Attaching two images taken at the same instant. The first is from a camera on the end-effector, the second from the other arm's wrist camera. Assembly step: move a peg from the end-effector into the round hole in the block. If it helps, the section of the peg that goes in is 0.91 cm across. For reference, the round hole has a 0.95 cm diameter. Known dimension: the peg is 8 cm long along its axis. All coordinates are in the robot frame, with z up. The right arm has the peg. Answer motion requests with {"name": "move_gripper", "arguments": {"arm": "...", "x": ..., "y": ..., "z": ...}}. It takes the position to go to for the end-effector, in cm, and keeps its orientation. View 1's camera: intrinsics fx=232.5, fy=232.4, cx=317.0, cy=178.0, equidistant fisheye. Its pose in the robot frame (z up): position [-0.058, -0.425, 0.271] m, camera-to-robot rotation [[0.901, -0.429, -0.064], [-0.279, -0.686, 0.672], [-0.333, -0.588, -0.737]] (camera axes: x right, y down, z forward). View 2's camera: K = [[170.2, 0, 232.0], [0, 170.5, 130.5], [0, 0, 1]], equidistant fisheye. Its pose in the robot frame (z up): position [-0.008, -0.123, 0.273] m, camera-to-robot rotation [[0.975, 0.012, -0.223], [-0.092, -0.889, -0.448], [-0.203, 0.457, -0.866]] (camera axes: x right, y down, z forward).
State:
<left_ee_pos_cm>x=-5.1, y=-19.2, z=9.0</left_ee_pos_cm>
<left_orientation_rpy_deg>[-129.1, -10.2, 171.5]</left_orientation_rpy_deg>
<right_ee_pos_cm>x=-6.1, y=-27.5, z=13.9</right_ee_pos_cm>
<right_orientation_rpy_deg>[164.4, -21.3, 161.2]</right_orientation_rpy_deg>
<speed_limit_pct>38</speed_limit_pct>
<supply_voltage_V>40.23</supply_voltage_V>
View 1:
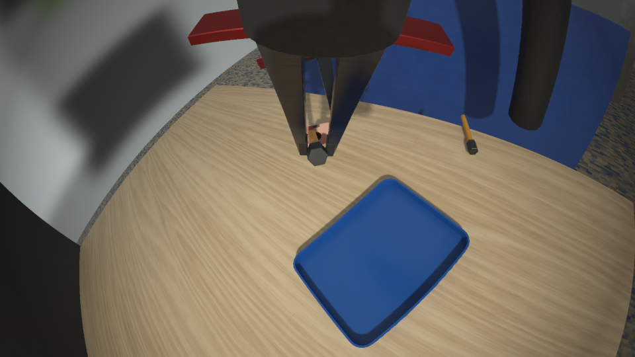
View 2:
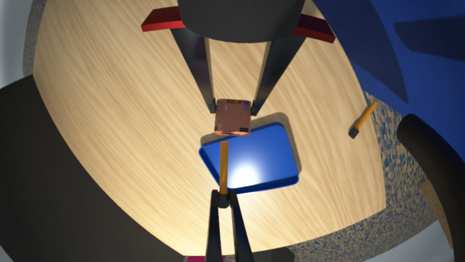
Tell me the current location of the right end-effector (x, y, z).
x=-6.1, y=-27.5, z=13.9

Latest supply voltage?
40.23 V
